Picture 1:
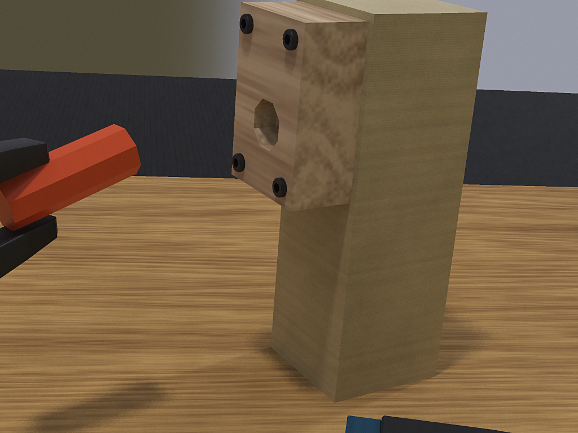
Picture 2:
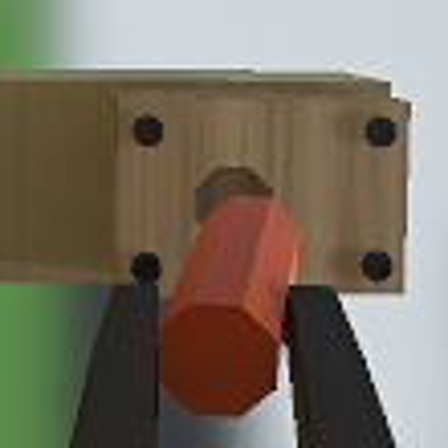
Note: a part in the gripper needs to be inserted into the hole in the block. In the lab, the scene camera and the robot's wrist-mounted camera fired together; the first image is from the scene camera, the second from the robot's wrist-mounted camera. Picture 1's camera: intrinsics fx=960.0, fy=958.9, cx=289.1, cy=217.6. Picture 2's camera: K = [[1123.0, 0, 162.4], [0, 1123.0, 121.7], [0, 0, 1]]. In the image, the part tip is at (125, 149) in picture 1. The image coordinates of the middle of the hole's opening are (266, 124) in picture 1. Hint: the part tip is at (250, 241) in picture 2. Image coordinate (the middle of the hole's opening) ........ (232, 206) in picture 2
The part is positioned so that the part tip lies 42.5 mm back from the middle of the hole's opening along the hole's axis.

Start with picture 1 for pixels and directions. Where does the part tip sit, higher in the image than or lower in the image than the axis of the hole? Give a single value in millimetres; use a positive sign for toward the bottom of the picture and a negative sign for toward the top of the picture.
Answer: +3.3
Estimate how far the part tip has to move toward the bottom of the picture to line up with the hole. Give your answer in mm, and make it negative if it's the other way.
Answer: -3.3
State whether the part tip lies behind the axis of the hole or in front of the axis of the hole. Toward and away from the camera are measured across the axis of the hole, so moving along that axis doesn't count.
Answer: Behind
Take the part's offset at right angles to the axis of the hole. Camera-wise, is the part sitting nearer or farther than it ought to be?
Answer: farther
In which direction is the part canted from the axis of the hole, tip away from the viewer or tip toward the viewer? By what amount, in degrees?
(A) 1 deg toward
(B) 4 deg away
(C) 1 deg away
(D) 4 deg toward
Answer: B
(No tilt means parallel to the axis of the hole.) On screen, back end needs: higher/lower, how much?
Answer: Higher, 17°
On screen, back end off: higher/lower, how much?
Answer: Lower, 17°
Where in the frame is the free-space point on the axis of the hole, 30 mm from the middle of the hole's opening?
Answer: (171, 132)
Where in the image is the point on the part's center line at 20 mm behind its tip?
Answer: (60, 178)
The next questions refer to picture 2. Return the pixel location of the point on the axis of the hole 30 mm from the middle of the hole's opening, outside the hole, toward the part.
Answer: (263, 239)
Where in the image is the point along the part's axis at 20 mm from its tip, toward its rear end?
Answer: (234, 297)
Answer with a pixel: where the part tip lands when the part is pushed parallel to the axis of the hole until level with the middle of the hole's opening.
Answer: (210, 193)
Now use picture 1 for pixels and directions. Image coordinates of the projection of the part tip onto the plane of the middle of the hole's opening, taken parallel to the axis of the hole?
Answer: (261, 136)
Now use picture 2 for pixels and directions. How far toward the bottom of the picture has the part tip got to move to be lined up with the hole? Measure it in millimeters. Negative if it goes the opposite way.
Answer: +2.3
